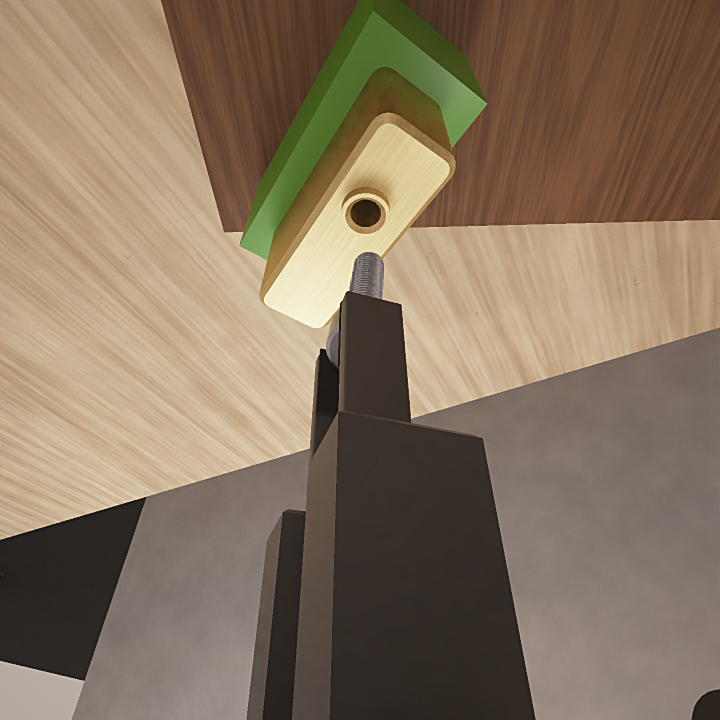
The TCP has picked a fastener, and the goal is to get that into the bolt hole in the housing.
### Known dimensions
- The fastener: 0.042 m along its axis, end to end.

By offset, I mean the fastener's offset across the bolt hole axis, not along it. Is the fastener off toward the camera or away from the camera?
toward the camera
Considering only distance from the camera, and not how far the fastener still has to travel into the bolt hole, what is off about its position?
It is too close to the camera
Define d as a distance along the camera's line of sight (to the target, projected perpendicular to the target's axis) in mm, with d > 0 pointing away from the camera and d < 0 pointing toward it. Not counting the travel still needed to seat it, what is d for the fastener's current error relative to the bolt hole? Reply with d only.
-1.7
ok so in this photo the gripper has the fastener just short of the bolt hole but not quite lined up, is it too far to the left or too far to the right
too far to the right
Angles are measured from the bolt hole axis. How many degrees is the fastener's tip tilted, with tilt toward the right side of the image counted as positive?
2.9°
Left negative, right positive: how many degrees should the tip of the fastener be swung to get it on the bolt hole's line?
-2.9°
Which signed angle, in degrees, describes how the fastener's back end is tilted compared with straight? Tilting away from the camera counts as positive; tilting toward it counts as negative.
-13.6°
